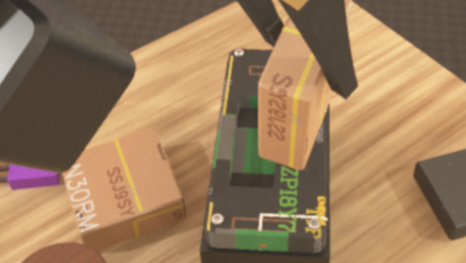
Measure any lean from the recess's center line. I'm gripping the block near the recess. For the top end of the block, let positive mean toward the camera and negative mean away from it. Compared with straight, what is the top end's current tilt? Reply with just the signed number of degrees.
10
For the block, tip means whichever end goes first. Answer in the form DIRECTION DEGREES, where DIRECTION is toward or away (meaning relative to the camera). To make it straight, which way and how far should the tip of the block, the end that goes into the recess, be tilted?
toward 10
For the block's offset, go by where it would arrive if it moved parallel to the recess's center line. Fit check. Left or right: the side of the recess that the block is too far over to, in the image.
Right
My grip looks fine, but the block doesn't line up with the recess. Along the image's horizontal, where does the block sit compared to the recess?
To the right of it.
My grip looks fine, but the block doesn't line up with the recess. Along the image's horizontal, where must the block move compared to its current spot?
To the left of it.
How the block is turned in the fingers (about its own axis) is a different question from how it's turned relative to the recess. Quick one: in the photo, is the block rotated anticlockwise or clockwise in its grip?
It's rotated anticlockwise in its grip.
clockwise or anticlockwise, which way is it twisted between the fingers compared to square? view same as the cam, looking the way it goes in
anticlockwise
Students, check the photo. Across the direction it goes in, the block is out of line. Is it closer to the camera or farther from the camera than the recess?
Closer
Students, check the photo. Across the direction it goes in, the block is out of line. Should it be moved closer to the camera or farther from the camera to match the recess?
Farther
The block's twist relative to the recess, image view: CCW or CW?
CW
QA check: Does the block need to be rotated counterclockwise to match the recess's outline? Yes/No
Yes
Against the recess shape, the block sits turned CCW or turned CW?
CW
